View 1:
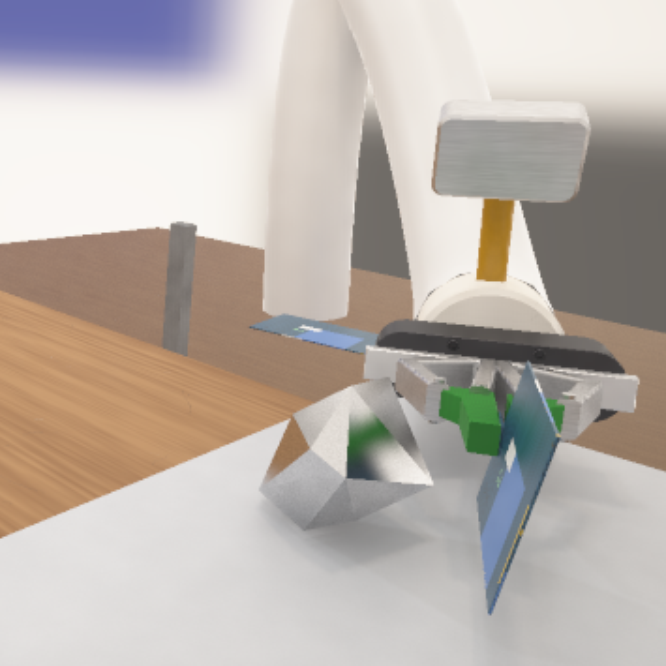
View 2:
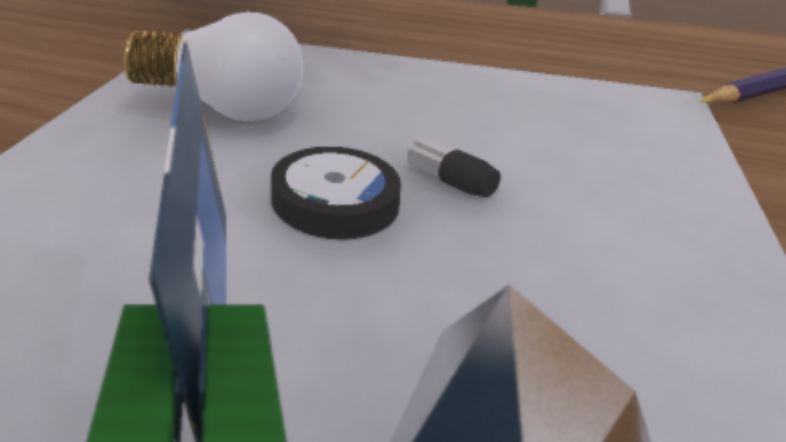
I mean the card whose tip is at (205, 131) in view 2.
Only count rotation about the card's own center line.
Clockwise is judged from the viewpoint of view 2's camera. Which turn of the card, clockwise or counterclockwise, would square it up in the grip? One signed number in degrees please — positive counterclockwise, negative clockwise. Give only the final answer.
-11

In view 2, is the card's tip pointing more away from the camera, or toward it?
away
